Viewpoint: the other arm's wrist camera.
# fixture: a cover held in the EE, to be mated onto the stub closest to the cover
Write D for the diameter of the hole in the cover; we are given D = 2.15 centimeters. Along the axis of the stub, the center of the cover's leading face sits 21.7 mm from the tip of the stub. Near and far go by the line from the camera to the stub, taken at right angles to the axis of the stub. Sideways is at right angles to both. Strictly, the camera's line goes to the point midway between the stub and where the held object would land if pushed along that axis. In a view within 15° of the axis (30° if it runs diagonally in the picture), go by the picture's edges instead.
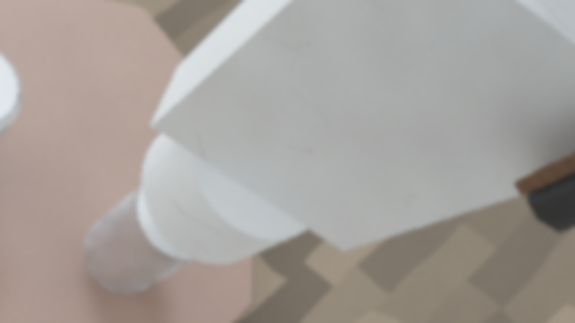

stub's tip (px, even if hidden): (185, 210)
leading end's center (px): (208, 191)
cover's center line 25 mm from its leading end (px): (277, 151)
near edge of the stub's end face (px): (158, 229)
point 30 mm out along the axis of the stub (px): (253, 163)
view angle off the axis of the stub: 33°
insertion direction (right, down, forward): [-0.37, 0.28, 0.89]
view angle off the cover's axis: 34°
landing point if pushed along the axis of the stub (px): (162, 224)
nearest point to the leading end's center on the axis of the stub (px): (232, 177)
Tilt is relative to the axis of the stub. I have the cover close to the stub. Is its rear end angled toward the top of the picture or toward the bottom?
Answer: Bottom
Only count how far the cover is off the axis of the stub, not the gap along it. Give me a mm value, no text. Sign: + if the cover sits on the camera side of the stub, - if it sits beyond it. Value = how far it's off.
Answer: 6.8
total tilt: 3°
